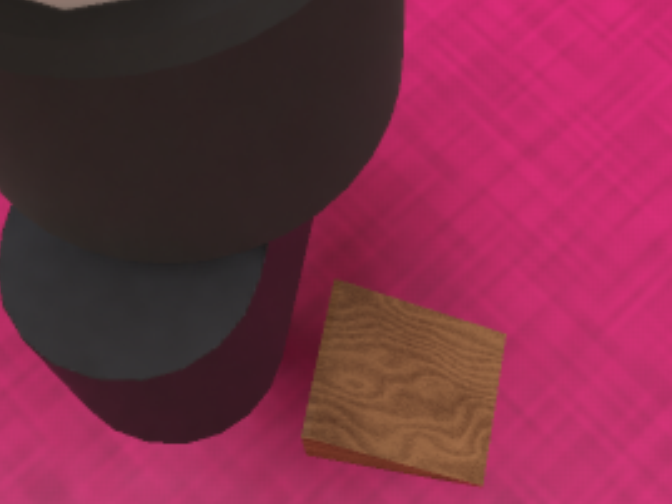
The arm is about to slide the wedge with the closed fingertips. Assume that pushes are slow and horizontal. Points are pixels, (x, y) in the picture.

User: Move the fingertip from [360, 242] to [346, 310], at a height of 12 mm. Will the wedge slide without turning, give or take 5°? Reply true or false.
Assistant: false
